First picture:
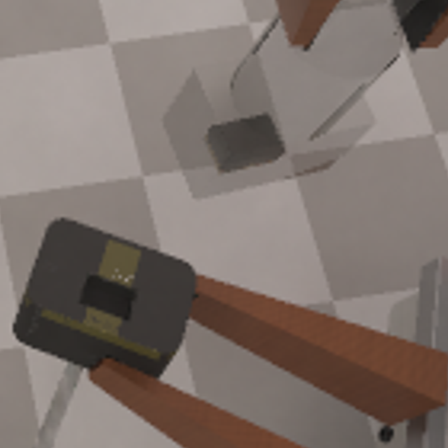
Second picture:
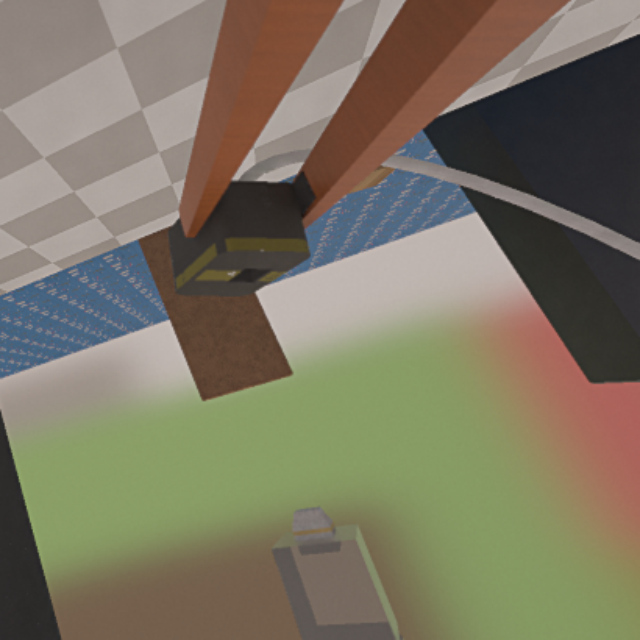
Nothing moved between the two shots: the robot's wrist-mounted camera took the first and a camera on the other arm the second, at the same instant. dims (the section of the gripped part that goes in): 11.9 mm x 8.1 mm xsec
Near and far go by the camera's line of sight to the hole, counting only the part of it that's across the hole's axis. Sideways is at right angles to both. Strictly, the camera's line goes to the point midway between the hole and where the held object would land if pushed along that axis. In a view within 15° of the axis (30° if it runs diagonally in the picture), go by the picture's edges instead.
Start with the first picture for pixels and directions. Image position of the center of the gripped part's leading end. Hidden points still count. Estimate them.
(233, 156)

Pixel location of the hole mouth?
(108, 296)

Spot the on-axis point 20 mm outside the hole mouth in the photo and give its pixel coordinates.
(127, 257)

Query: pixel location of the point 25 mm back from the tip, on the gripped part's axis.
(280, 100)

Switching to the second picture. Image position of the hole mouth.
(249, 276)

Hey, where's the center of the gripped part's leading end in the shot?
(306, 509)

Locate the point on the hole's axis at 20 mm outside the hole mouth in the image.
(261, 339)

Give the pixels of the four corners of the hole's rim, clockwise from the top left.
(226, 283), (245, 269), (273, 269), (252, 283)

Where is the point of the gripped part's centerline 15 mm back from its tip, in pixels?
(332, 578)

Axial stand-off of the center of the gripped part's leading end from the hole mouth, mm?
65.3 mm

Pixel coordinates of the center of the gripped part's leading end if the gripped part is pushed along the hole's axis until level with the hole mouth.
(258, 264)

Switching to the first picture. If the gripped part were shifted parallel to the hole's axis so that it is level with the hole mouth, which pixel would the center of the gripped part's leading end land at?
(149, 302)

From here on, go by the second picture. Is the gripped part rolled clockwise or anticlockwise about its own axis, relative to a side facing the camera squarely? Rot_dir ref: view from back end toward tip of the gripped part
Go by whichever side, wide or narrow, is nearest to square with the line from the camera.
Anticlockwise

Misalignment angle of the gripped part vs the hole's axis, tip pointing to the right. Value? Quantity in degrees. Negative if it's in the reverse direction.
-10

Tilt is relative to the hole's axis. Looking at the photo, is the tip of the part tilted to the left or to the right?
To the left.

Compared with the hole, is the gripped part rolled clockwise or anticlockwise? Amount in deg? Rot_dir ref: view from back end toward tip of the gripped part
Anticlockwise, 37 degrees

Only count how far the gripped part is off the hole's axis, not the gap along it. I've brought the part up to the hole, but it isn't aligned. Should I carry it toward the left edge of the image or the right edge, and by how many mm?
The left edge, 3.1 mm

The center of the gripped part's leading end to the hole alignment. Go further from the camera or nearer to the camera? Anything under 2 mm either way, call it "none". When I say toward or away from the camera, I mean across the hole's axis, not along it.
Further

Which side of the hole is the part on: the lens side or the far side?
the lens side

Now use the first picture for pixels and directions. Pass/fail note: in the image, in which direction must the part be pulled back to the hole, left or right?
Left

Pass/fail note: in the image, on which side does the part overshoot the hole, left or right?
Right
